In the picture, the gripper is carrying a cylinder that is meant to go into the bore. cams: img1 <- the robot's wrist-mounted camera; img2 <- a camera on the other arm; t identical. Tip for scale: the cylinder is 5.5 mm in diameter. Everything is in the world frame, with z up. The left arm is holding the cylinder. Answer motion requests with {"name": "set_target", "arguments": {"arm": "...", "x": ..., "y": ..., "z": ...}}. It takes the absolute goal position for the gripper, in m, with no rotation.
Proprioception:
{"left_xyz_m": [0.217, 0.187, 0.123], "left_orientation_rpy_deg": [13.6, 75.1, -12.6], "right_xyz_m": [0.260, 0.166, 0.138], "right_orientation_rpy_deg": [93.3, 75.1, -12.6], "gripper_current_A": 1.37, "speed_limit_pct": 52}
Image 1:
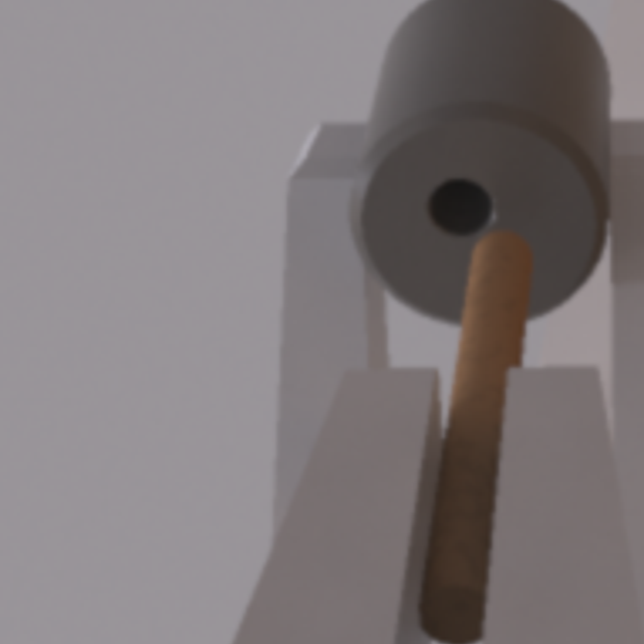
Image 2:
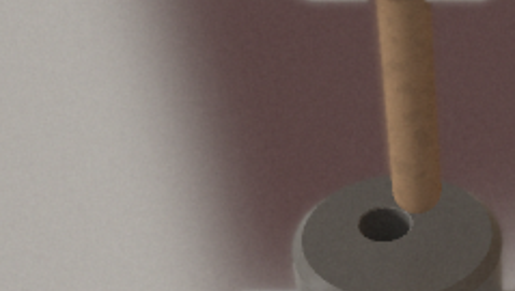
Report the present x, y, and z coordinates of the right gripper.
[0.260, 0.166, 0.138]
